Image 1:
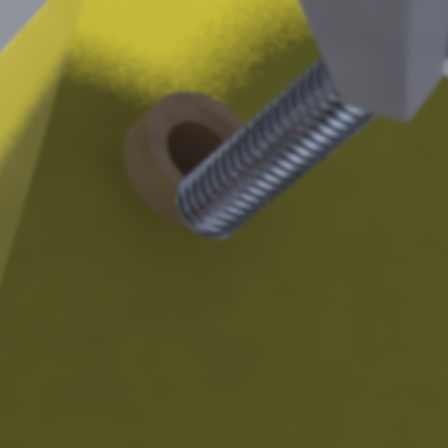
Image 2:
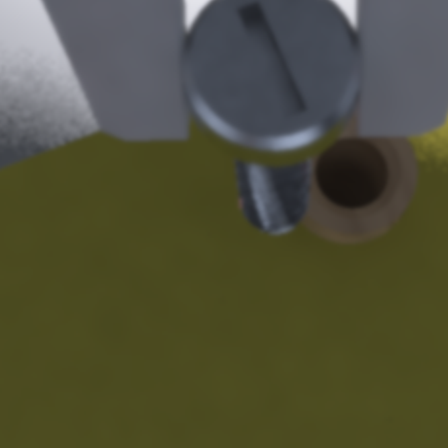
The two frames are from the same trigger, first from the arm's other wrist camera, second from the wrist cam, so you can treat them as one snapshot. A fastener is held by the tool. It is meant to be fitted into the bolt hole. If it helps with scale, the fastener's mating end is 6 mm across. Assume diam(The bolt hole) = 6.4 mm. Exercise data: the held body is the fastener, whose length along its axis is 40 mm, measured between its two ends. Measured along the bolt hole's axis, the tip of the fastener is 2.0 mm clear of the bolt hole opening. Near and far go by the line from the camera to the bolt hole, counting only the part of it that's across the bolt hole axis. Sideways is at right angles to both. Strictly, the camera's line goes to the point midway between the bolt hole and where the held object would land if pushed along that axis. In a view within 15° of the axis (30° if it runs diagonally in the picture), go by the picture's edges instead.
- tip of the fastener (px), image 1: [206, 208]
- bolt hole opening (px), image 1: [205, 148]
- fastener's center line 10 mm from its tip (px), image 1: [270, 153]
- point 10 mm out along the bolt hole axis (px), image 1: [272, 89]
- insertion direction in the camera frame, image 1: [-0.65, 0.47, 0.60]
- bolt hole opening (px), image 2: [353, 170]
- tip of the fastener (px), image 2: [274, 200]
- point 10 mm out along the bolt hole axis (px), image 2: [366, 141]
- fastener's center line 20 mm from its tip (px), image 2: [273, 139]
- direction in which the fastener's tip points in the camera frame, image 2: [-0.04, 0.19, 0.98]
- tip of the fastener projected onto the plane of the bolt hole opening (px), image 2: [272, 205]
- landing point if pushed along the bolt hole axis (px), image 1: [193, 219]
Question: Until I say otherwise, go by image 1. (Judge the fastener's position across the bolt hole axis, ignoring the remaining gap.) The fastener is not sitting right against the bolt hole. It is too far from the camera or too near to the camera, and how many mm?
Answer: Too near to the camera, by 7 mm.
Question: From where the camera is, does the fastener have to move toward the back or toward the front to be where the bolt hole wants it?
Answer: back
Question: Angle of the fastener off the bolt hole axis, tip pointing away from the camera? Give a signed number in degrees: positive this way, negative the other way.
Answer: 4
